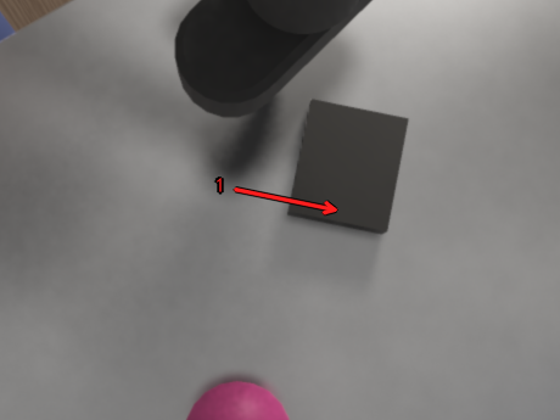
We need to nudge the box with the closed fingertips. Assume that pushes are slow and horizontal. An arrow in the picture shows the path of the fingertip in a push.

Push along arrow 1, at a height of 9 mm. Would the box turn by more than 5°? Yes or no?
Yes
